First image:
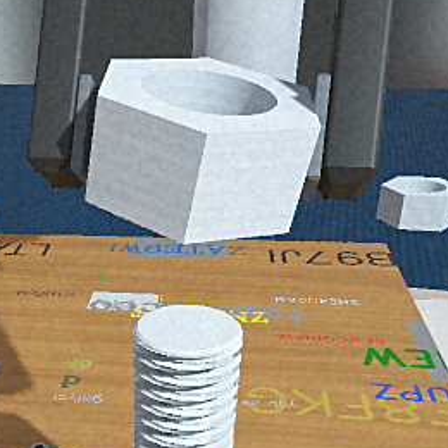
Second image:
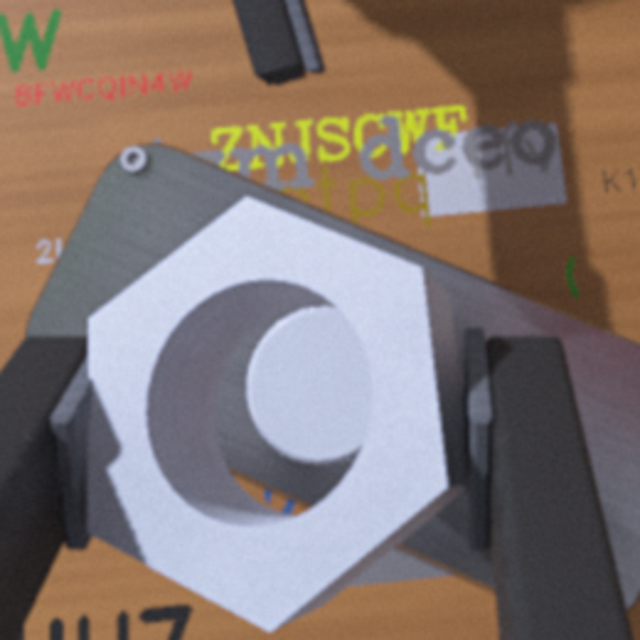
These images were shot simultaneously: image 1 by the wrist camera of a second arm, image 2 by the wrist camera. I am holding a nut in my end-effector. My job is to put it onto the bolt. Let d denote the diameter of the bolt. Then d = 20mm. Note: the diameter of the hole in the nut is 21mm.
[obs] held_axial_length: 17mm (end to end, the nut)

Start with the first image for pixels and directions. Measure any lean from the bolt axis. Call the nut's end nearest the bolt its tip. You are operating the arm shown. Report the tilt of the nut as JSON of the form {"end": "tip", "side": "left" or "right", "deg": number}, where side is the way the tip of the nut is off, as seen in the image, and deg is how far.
{"end": "tip", "side": "left", "deg": 9}
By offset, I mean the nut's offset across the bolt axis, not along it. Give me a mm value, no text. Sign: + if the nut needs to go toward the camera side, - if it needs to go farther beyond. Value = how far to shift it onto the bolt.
1.6
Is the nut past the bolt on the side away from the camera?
Yes
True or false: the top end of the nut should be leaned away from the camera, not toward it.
True
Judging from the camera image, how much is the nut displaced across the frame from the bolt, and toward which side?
1.1 mm toward the left
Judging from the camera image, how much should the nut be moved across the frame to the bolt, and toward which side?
1.1 mm toward the right
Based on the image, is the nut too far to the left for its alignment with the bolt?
Yes
